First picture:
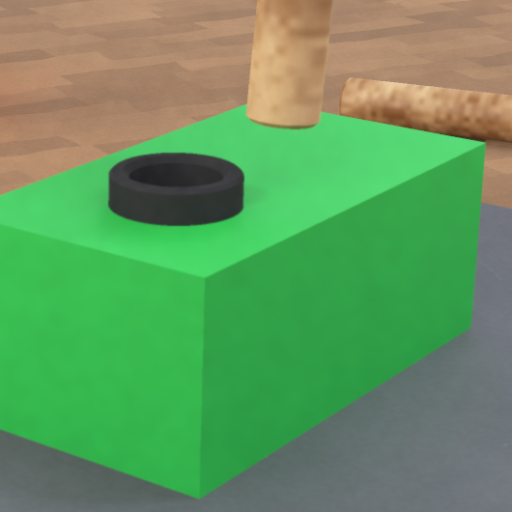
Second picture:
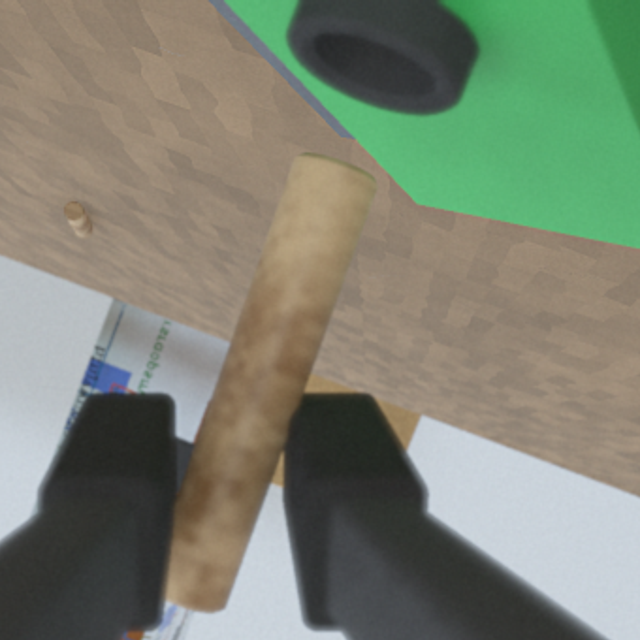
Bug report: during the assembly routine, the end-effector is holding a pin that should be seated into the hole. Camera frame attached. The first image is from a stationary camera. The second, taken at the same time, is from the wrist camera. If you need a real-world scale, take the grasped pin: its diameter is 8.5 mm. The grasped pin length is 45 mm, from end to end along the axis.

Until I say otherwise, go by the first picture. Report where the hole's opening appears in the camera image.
[176, 170]
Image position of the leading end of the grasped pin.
[282, 122]
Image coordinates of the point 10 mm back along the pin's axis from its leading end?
[291, 35]
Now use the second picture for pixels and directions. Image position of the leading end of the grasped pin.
[337, 167]
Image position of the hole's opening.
[370, 72]
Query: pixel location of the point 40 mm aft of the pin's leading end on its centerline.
[201, 551]
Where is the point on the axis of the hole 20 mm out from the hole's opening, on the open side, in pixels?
[282, 300]
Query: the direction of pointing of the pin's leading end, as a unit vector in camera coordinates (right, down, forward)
[0.33, -0.93, -0.14]
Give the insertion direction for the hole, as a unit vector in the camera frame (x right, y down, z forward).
[0.36, -0.93, -0.05]
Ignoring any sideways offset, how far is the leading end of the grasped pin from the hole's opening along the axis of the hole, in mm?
4.5 mm
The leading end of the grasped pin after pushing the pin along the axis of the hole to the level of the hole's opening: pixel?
[355, 122]
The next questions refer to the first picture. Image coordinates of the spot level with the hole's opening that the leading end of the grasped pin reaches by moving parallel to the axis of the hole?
[280, 159]
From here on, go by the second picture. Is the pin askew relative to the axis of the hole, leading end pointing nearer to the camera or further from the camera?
Nearer
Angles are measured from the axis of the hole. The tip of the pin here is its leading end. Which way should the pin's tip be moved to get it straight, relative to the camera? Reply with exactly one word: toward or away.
away
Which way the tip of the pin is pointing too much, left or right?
It points too much to the left.
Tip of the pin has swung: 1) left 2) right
1
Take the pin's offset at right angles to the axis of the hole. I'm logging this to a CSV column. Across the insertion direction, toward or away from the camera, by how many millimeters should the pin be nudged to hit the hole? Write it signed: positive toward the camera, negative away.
13.0
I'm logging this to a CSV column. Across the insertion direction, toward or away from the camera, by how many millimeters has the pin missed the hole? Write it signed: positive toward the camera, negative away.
-13.0
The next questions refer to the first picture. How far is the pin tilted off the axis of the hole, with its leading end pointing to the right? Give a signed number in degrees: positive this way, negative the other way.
-4
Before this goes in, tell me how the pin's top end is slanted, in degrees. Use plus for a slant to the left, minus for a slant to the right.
-4°
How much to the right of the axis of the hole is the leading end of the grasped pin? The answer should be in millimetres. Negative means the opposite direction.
11.9
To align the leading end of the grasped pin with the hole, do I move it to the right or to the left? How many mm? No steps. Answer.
Left, 11.9 mm
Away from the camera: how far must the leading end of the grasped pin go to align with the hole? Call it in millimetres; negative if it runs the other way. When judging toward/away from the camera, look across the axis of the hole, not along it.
-5.2
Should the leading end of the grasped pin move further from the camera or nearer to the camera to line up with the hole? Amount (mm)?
Nearer, 5.2 mm
